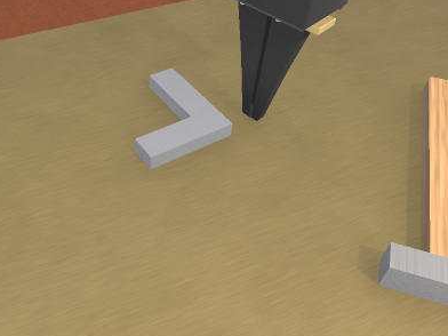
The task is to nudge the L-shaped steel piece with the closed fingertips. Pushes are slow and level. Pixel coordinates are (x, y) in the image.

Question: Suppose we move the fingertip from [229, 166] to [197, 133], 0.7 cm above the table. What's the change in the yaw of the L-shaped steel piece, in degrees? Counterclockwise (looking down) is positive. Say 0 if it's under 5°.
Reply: 0
